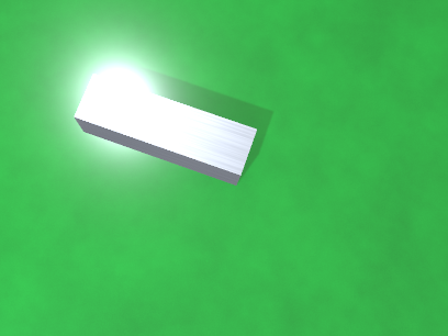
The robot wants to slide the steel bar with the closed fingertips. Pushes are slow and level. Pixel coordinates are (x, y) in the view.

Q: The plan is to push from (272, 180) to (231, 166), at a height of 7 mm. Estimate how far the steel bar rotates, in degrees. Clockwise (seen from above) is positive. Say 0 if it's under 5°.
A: 0
